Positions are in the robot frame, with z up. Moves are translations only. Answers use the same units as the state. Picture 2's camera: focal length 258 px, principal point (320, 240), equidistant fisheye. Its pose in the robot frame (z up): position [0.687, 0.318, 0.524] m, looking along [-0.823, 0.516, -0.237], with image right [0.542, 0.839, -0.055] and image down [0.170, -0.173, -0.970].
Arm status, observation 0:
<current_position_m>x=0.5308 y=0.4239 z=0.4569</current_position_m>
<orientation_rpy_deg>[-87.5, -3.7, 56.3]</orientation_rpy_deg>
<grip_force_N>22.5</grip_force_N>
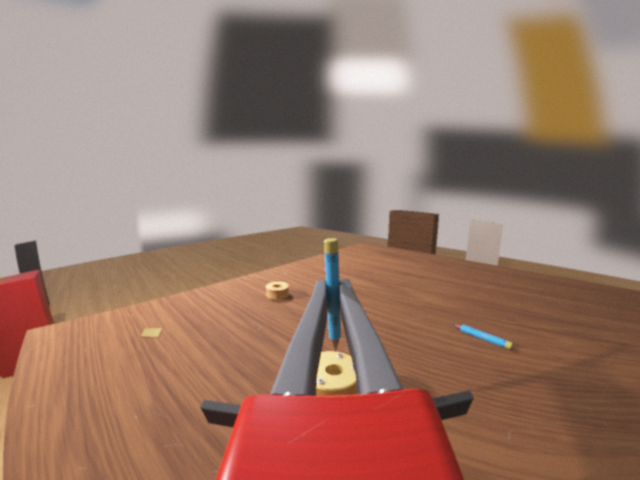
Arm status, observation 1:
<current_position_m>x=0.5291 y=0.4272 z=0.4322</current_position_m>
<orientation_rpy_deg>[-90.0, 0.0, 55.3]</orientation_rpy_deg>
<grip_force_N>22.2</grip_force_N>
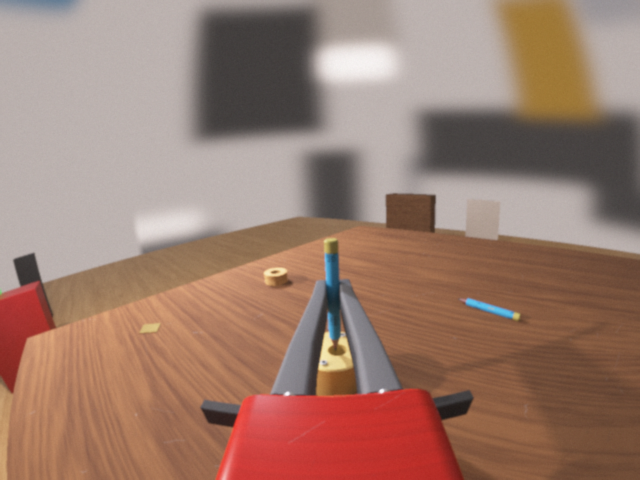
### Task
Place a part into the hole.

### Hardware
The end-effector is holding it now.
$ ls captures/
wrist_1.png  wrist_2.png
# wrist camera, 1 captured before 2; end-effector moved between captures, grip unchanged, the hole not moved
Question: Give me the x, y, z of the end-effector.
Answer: x=0.5291 y=0.4272 z=0.4322
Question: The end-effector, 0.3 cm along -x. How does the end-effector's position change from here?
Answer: x=-0.0030 y=0.0000 z=0.0000
